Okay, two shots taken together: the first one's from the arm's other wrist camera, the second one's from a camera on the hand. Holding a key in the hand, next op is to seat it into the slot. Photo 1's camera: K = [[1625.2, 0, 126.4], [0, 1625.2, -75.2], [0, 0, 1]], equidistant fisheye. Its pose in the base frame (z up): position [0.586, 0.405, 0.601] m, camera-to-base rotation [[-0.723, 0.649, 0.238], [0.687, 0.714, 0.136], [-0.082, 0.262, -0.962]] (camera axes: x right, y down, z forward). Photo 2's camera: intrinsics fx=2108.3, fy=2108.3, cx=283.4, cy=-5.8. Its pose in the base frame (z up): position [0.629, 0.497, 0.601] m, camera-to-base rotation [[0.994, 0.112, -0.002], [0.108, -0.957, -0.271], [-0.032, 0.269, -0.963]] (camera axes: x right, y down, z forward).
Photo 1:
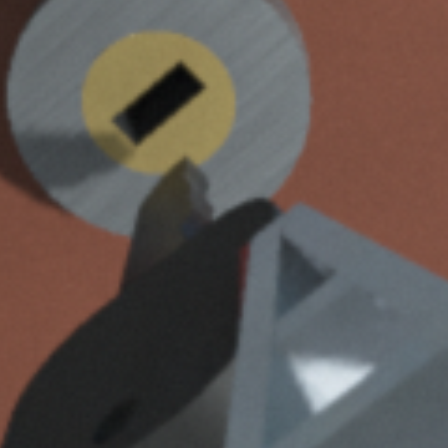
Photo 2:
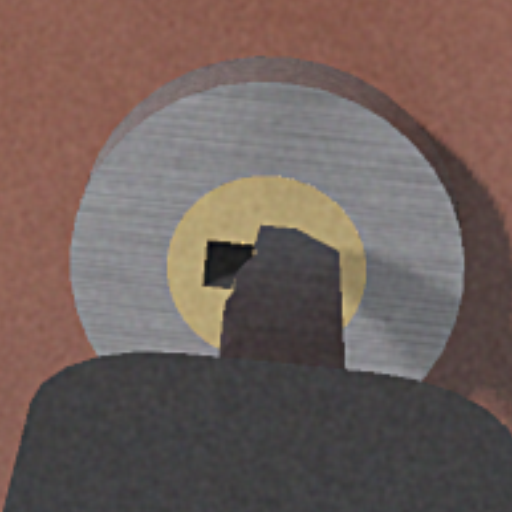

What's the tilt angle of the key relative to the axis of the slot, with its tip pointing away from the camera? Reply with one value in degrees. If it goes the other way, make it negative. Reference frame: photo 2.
-1
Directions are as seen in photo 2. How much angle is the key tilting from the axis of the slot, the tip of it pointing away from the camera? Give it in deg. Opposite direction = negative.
-1
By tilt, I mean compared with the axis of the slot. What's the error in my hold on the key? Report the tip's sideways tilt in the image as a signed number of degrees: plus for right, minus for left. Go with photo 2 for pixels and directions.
-2°
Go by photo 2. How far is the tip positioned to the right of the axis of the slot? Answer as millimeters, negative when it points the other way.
0.5
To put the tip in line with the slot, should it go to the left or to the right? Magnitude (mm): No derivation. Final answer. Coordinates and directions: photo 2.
left, 0.5 mm
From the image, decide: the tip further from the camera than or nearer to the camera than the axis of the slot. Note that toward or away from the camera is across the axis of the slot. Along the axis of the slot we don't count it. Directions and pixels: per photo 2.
nearer
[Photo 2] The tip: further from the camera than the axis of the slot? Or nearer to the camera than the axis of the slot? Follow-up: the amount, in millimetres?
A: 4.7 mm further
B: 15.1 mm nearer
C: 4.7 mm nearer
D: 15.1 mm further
C
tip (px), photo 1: [187, 174]
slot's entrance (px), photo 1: [158, 103]
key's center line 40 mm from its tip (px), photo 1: [137, 427]
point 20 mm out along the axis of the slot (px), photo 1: [142, 196]
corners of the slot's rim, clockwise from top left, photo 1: [110, 119], [180, 59], [207, 87], [136, 146]
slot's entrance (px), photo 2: [266, 269]
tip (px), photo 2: [276, 246]
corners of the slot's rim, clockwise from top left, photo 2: [207, 239], [331, 253], [325, 299], [202, 285]
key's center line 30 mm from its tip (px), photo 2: [271, 476]
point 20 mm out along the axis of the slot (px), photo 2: [253, 400]
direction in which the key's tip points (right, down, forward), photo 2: [0.00, -0.29, 0.96]
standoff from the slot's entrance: 7.1 mm
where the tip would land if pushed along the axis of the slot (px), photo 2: [279, 206]
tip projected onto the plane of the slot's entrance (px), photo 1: [190, 142]
